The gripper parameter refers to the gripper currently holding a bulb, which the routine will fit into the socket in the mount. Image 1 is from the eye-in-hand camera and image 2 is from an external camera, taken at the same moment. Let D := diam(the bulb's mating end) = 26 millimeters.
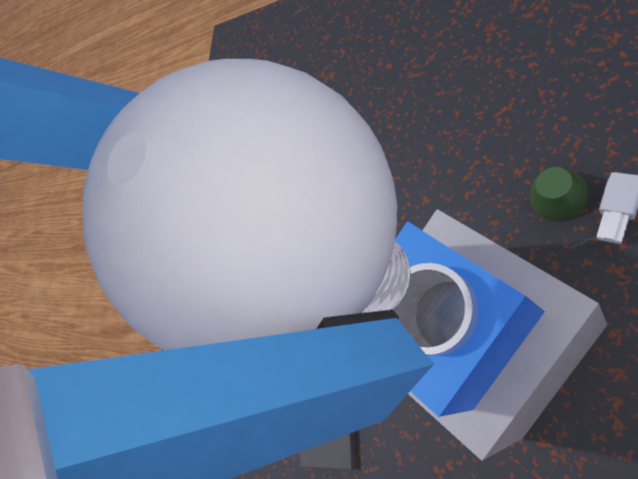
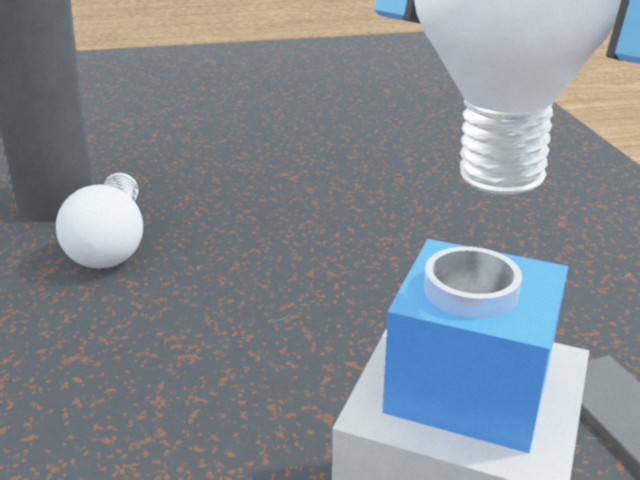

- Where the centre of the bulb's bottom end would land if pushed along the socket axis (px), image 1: (416, 294)
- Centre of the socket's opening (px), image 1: (426, 307)
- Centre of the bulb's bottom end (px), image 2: (502, 175)
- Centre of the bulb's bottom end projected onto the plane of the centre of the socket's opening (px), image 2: (488, 277)
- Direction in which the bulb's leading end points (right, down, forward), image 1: [0.49, 0.26, 0.84]
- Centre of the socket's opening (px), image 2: (473, 271)
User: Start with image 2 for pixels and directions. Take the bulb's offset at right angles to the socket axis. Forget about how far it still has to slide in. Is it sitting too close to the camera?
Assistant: Yes
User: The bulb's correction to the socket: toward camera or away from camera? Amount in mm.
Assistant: Away from camera, 2.5 mm.
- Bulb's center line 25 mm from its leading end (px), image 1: (330, 257)
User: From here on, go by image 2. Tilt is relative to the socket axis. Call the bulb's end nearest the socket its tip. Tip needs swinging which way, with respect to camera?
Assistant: Toward the camera.
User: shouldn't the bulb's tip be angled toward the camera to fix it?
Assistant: yes
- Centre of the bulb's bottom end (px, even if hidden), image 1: (370, 276)
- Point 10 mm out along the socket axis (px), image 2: (476, 245)
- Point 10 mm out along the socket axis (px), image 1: (415, 304)
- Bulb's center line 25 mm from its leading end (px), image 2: (508, 99)
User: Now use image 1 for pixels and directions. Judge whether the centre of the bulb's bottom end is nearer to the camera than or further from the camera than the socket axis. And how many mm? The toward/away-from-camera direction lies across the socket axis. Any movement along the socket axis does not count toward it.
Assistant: 4.9 mm further
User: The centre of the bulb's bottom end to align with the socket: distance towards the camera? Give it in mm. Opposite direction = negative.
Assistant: 4.9
